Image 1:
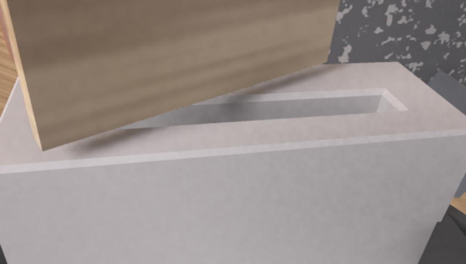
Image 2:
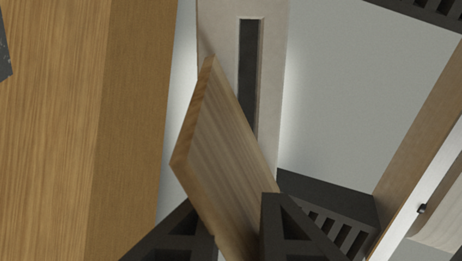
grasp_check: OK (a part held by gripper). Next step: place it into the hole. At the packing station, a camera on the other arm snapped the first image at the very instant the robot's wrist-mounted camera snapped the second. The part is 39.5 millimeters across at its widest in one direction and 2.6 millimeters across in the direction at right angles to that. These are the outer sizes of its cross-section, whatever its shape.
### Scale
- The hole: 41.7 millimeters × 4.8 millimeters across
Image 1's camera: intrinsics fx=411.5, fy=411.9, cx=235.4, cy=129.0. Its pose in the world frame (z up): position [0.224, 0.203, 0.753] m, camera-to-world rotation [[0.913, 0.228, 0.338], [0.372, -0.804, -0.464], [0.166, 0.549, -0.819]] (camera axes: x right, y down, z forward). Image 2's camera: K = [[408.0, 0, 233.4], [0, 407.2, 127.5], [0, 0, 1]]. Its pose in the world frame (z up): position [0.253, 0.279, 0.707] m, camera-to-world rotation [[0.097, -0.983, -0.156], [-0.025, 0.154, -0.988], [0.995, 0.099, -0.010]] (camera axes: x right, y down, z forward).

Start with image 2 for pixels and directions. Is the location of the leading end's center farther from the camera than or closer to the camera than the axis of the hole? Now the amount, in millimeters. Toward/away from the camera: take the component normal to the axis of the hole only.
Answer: 5 mm farther
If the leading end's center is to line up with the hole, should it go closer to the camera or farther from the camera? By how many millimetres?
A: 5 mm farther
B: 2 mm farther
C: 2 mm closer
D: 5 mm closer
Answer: D
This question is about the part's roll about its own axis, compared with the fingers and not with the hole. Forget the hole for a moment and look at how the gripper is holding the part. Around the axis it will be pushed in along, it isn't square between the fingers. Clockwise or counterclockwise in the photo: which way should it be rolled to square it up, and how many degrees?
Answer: clockwise, 25 degrees
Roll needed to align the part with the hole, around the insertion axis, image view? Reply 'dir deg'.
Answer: cw 25
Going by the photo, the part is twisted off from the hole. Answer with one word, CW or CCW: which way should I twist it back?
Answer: CW
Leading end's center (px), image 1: (209, 93)
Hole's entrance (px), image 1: (245, 107)
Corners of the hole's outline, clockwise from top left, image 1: (71, 106), (383, 90), (401, 107), (67, 129)
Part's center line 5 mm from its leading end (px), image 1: (211, 54)
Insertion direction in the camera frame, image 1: [-0.07, 0.83, 0.56]
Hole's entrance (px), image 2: (246, 107)
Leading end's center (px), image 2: (245, 128)
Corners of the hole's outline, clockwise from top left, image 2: (239, 19), (261, 19), (252, 179), (234, 178)
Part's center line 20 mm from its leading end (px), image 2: (243, 174)
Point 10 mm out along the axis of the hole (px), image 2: (246, 125)
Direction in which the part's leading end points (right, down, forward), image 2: [0.04, -0.45, 0.89]
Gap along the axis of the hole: 2 mm
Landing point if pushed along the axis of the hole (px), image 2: (245, 124)
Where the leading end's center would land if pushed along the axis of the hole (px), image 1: (208, 108)
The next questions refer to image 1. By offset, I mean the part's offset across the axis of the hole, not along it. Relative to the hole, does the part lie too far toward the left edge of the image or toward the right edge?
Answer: It lies too far toward the left edge.
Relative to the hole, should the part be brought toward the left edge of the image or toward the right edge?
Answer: It should be brought toward the right edge.
